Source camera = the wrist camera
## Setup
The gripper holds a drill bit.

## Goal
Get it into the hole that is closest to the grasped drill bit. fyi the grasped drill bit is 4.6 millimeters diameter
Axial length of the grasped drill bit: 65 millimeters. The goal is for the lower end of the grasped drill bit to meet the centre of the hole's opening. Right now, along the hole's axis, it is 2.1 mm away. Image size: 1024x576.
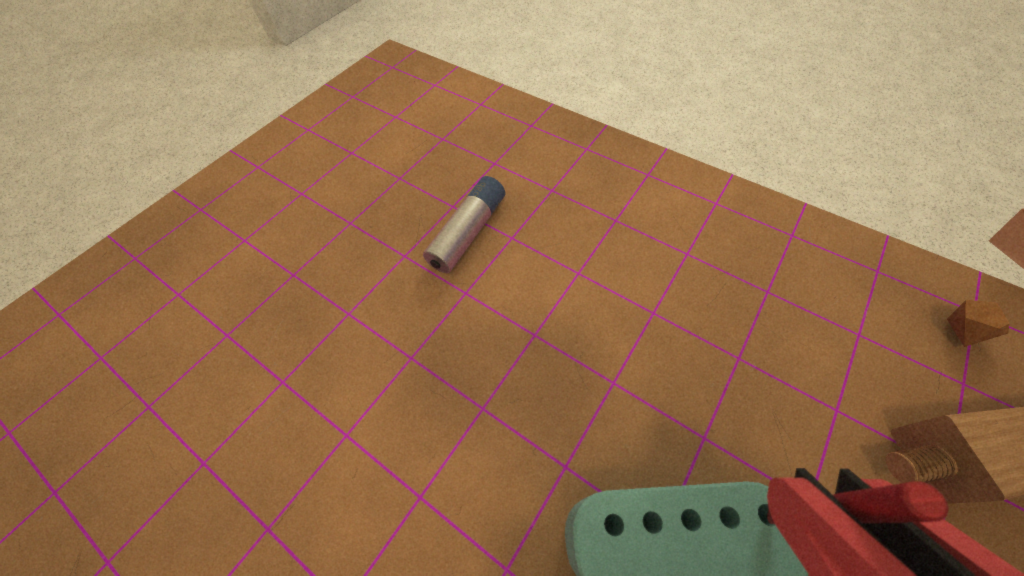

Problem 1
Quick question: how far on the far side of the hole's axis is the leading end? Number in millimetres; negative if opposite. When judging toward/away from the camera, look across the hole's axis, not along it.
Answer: 0
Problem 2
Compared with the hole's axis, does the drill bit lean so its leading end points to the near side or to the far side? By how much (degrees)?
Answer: Far side, 12°
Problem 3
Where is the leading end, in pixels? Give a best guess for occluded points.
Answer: (772,514)
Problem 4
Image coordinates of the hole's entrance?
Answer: (768,514)
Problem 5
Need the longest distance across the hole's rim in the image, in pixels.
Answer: 25 px
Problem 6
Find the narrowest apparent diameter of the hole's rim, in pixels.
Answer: 18 px
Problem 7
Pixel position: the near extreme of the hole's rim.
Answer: (758,515)
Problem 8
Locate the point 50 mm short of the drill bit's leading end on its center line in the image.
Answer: (867,506)
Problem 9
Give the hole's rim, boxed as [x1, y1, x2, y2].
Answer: [757, 503, 778, 526]
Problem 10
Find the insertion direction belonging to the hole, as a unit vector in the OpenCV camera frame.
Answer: [0.03, 0.50, 0.86]
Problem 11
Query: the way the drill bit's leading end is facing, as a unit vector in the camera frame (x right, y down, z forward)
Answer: [0.23, 0.49, 0.84]
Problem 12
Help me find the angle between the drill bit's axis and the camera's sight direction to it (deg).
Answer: 16°
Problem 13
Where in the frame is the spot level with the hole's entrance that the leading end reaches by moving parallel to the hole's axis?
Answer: (768,514)
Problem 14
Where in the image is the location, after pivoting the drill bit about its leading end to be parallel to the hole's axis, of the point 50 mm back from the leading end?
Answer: (939,507)
